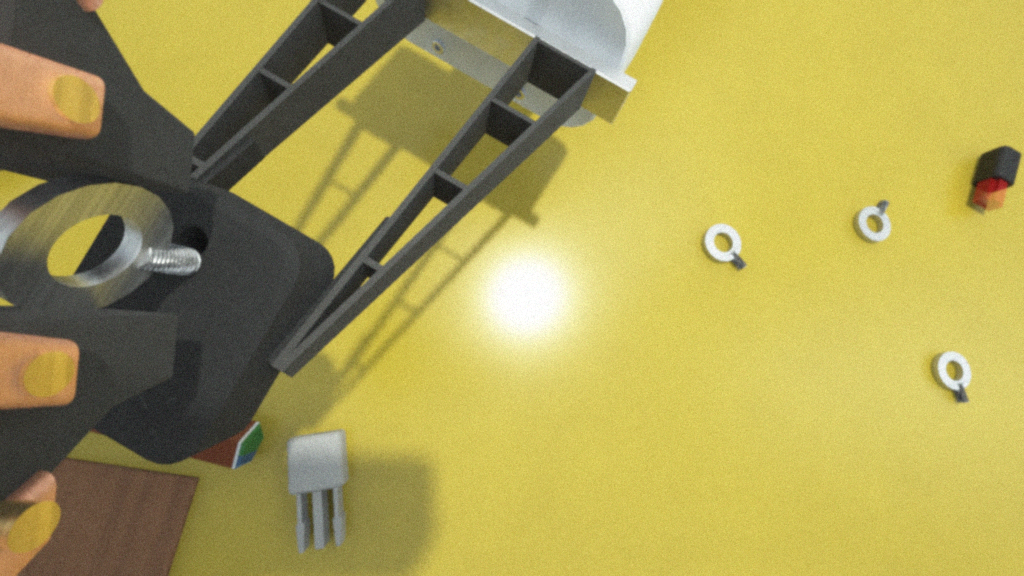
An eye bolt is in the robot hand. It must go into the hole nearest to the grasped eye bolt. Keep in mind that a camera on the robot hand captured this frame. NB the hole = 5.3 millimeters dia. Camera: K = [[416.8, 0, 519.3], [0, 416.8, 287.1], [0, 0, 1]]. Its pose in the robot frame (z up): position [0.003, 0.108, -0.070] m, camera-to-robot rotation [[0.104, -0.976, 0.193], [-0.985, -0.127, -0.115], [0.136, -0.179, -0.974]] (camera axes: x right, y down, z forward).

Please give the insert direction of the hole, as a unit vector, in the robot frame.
[0.17, -0.12, -0.98]

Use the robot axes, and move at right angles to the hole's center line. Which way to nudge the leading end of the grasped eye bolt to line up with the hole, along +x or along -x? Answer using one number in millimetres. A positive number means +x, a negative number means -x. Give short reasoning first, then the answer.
Move down in the image ≈ -3.6 mm, along [-0.99, 0.01, -0.17]
Move farther from the camera ≈ 0.2 mm, along [0.03, 0.99, -0.11]
x: -3.6 × -0.99 + 0.2 × 0.03 = 3.6 mm
Final answer: 3.6

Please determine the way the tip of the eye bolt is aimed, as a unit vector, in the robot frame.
[0.13, -0.10, -0.99]

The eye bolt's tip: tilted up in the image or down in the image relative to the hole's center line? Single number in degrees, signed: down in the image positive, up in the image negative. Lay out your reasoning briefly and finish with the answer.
Tip at (187, 261)
20 mm back along its center line: (66, 242)
If it were straight, that would be at (63, 247)
The difference has a component of 6.3 px up in the image
At about 7.79 px/mm, that's 6.3 / 7.79 = 0.8 mm
Its rear end leans asin(0.8 / 20) = 2° that way, so its tip points down in the image
Final answer: 2

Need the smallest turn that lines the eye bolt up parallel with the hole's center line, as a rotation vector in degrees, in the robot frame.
[-1, -2, 0]
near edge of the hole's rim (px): (205, 243)
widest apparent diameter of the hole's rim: 30 px
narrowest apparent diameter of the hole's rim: 29 px
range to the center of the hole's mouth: 9.4 cm

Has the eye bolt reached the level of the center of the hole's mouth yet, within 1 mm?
yes
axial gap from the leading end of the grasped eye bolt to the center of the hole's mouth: 0.2 mm
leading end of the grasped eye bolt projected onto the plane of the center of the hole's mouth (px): (188, 261)
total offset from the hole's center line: 3.6 mm
